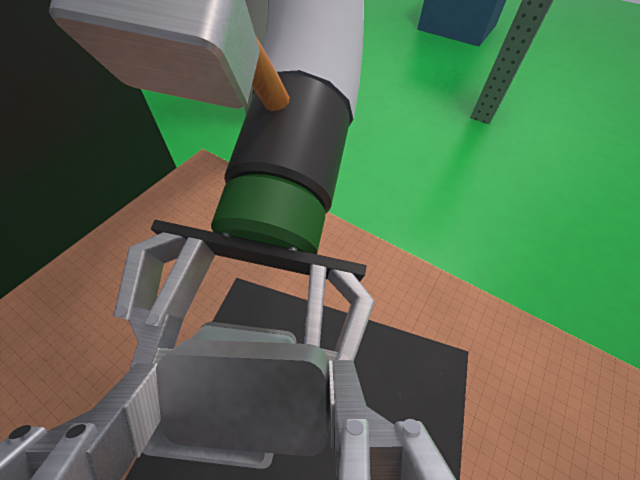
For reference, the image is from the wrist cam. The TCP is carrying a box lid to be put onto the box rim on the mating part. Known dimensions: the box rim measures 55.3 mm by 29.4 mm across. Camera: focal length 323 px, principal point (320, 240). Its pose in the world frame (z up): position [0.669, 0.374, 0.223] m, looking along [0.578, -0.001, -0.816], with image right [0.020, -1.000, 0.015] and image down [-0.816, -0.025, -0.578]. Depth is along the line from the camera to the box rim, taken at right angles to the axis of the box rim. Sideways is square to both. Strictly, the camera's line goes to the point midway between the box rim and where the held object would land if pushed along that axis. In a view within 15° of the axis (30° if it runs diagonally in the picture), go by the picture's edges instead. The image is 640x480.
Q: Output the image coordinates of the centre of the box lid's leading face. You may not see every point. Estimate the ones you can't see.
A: (251, 384)
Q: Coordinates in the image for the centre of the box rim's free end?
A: (208, 429)
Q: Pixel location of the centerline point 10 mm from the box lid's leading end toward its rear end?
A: (241, 400)
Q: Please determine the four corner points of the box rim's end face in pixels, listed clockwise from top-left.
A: (143, 387), (278, 404), (270, 469), (138, 454)
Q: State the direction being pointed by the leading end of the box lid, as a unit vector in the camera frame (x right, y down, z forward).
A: [0.13, -0.14, 0.98]
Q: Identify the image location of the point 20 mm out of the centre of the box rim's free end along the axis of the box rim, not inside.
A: (188, 468)
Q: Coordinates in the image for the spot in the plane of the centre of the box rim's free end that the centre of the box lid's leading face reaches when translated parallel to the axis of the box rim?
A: (253, 377)
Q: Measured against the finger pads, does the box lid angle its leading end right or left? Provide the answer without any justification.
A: Right
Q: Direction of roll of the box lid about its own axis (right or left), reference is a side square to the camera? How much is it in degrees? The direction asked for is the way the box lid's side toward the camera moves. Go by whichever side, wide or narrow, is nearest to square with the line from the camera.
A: Left, 31.0°
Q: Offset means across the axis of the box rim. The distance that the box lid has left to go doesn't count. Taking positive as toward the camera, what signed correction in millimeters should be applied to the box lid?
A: -28 mm
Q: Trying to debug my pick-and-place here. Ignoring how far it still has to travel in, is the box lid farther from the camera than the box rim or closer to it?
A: Closer
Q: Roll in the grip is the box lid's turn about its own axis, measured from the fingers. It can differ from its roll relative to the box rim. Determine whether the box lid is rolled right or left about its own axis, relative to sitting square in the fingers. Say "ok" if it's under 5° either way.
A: ok
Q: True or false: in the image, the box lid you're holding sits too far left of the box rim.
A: False
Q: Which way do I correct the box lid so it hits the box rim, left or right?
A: left
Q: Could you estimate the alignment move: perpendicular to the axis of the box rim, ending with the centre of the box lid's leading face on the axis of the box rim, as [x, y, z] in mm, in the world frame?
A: [-17.1, 18.8, -15.1]
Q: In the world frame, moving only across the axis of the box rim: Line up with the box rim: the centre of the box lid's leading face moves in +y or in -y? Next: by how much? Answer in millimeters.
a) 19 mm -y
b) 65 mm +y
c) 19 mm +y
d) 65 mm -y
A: c
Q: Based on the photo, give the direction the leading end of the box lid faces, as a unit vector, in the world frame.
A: [0.68, -0.13, -0.72]
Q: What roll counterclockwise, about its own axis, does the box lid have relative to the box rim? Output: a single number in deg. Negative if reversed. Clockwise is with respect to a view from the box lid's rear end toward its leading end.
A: 8.5
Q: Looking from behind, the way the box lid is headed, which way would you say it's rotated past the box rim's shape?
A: Counterclockwise.
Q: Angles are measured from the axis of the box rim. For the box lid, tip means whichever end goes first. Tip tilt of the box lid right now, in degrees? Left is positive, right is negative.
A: -5.9°
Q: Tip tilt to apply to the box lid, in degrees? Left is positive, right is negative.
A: +5.9°
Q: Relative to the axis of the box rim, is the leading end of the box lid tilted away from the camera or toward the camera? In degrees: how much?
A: Toward, 4.9°
